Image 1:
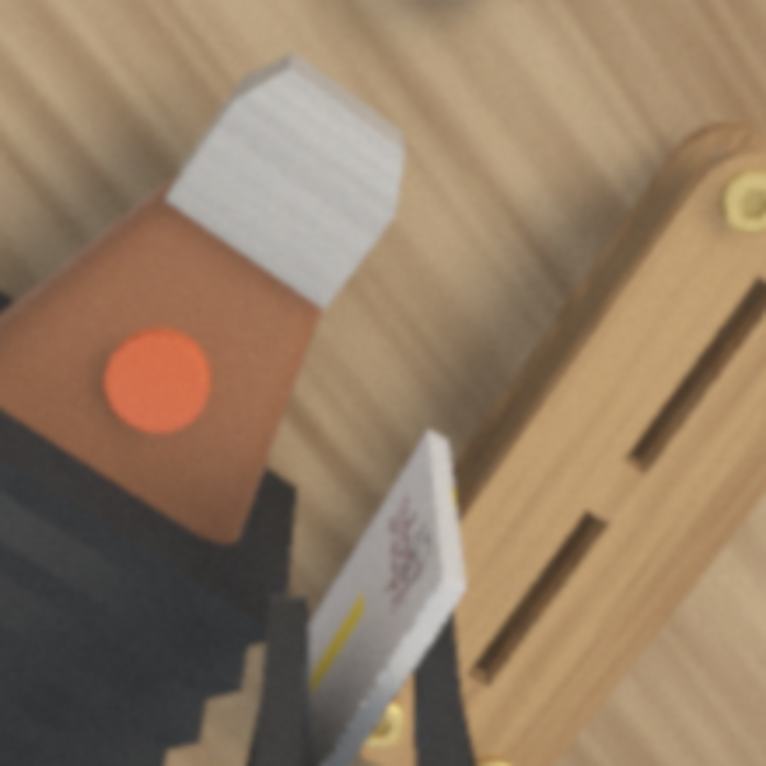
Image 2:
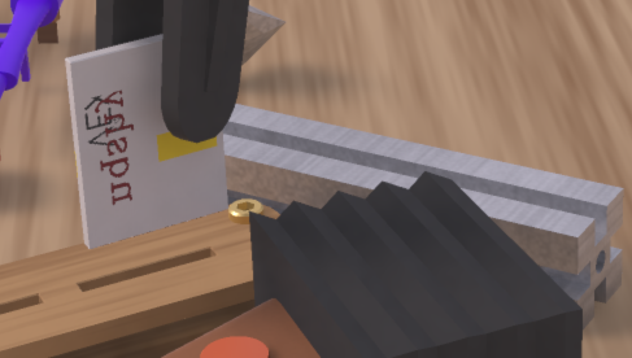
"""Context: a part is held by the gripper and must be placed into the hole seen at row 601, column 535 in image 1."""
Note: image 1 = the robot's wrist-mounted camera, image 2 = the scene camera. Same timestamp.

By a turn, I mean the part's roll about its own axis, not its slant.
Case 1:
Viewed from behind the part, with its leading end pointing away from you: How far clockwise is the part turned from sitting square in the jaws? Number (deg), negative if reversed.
29.0

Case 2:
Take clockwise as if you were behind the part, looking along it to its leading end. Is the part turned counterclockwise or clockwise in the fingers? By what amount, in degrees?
29.0 deg clockwise

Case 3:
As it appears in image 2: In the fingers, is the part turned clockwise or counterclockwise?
clockwise
